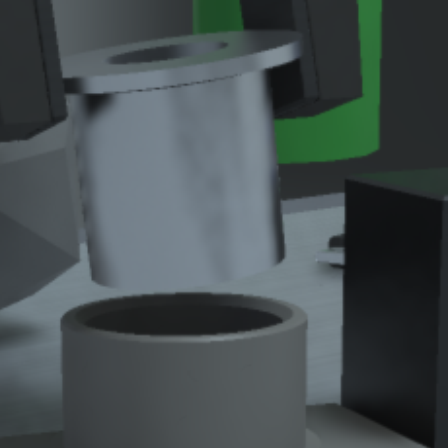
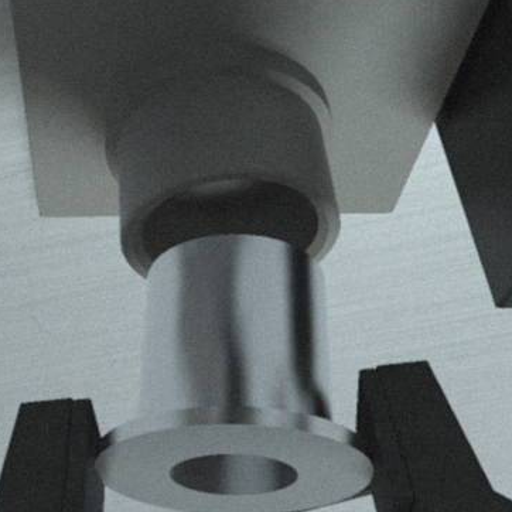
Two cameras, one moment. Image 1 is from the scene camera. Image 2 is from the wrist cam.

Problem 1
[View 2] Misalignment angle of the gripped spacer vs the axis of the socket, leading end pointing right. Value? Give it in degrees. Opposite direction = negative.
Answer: +6

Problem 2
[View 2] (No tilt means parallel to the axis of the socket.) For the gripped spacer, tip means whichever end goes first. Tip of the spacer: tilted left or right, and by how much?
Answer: Right by 6°

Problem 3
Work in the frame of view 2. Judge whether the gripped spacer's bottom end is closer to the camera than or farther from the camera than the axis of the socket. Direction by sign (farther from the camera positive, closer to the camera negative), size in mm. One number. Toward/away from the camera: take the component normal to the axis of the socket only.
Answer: +1
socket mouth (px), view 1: [183, 314]
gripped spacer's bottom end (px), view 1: [187, 265]
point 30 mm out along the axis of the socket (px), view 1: [182, 80]
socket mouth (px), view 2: [231, 241]
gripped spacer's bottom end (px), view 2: [236, 284]
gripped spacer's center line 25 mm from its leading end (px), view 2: [233, 458]
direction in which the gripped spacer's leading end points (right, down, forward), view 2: [0.02, -0.82, 0.57]
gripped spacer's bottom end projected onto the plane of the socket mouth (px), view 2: [231, 246]
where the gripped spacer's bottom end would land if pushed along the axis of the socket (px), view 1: [187, 315]
